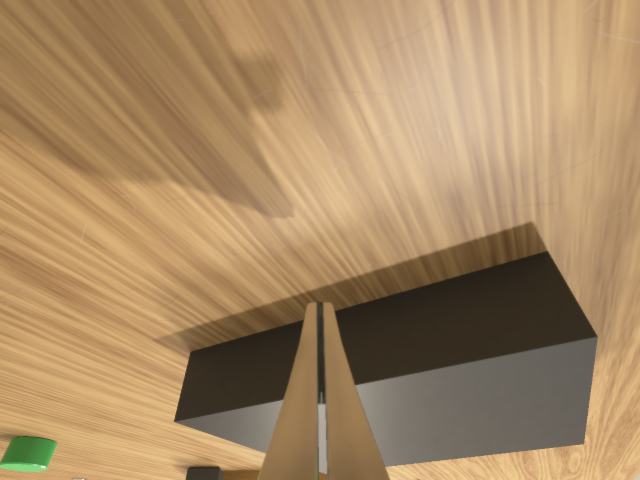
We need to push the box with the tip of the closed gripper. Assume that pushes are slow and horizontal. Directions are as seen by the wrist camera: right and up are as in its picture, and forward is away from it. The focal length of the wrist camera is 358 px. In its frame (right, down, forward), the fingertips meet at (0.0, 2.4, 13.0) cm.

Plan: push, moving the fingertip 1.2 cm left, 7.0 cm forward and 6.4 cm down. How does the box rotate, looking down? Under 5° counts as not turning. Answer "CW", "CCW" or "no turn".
CCW

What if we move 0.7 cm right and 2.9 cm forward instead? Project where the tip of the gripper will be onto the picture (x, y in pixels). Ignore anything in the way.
(335, 294)

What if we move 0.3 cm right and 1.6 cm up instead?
(328, 262)

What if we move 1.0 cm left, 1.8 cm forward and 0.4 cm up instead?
(296, 289)

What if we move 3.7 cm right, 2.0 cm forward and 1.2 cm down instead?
(408, 325)

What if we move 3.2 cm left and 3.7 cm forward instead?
(251, 292)

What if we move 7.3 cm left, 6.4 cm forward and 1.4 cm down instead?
(185, 310)
